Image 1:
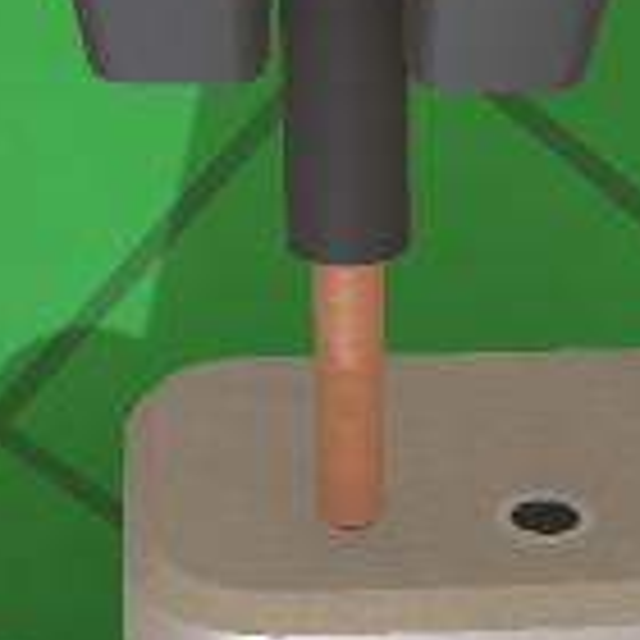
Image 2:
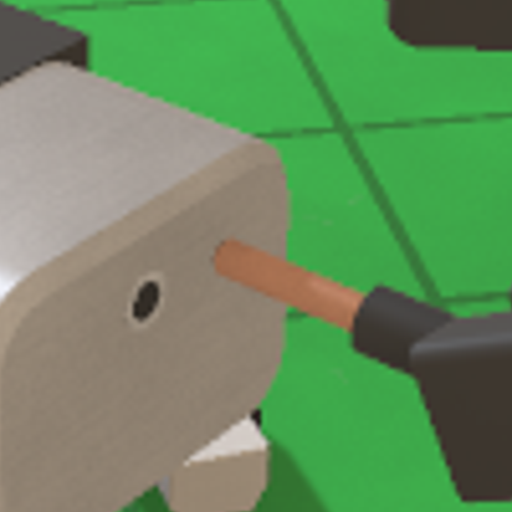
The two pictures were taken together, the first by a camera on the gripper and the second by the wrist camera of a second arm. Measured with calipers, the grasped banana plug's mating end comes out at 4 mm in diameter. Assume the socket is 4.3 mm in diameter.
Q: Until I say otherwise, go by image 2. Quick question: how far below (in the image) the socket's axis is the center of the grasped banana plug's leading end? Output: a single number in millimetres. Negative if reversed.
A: -7.3
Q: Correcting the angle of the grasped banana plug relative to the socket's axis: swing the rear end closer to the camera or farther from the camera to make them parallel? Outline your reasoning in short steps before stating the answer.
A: Leading end at (221, 254)
20 mm back along its center line: (387, 326)
If it were straight, that would be at (384, 324)
The difference has a component of 4.2 px farther from the camera
At about 4.76 px/mm, that's 4.2 / 4.76 = 0.9 mm
Its rear end leans asin(0.9 / 20) = 3° that way, so its leading end points closer to the camera
Final answer: Closer
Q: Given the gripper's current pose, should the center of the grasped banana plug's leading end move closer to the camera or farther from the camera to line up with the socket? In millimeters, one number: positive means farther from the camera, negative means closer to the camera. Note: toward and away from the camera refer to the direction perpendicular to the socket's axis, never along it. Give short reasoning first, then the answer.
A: Image 2: leading end at (221, 254), socket at (146, 301)
Image 1: leading end at (351, 519), socket at (544, 517)
Let g be the gap along the axis, d the offset away from image 2's camera, and s the offset downward in image 2
s ≈ -7.3 mm
In image 2 it looks 5.0 mm out along the axis: 0.85 g + 0.53 d + 0.01 s = 5.0
In image 1 it looks -11.6 mm across the axis (right is positive): -0.89 d + 0.46 s = -11.6
Solving: g = 0.2 mm, d = 9.3 mm
Final answer: -9.3
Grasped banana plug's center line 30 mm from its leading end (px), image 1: (344, 41)
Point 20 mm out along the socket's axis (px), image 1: (565, 213)
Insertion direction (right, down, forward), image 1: [0.00, 0.96, 0.30]
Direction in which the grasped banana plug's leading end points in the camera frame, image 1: [0.04, 0.96, 0.27]
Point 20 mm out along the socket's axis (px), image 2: (310, 376)
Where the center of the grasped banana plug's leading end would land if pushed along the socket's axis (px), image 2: (219, 253)
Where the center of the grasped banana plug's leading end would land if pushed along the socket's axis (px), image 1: (351, 522)
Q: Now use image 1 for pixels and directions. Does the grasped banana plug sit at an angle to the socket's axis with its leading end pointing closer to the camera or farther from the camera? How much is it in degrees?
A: Closer, 1 degree
